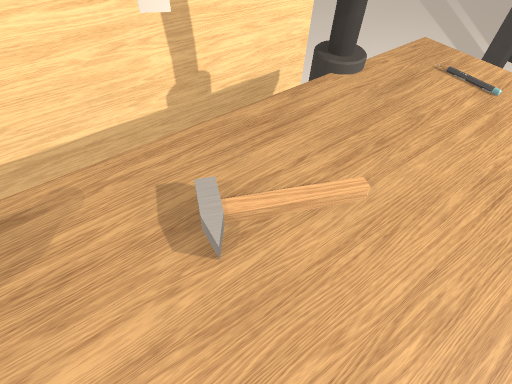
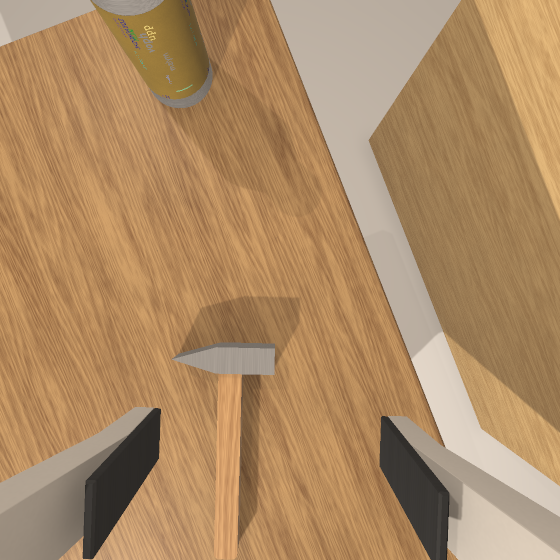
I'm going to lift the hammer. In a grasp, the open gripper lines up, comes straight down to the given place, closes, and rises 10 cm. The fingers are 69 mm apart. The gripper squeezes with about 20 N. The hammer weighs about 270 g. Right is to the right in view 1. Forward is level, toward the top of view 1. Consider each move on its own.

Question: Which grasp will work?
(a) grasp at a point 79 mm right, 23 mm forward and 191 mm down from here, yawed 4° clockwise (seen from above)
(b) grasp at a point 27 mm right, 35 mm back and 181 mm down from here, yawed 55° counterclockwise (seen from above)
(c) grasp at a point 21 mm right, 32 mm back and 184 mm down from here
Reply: (b)

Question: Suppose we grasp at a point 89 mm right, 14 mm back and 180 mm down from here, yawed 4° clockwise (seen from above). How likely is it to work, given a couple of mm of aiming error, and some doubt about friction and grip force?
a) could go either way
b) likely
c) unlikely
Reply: a

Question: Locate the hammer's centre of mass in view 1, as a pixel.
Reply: (220, 208)

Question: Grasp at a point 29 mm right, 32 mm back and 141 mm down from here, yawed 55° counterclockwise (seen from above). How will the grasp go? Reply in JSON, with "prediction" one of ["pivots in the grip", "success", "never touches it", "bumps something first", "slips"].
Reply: {"prediction": "never touches it"}
